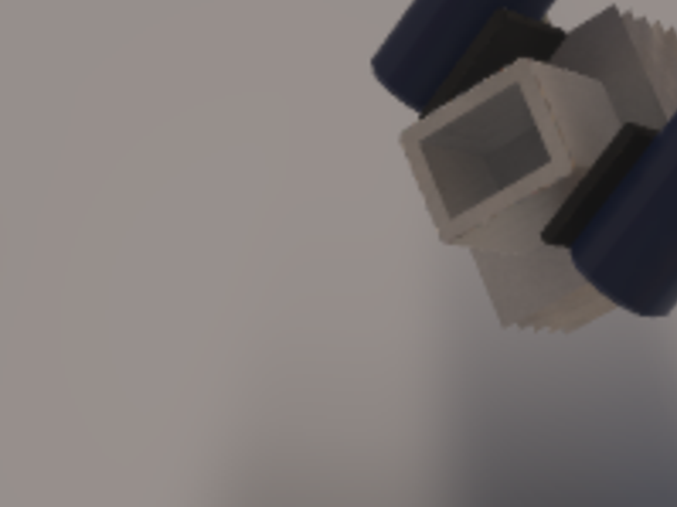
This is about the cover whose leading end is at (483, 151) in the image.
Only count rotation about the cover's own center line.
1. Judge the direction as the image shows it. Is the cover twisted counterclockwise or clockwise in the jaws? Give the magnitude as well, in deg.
Clockwise, 23°
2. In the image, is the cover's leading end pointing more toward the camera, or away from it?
Toward
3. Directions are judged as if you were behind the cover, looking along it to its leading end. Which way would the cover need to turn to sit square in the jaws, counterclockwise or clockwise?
Clockwise
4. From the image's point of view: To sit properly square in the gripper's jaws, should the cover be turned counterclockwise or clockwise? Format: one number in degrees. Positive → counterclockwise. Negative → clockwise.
23
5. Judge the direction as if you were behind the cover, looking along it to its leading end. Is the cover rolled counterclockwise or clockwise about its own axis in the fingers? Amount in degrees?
Counterclockwise, 23°
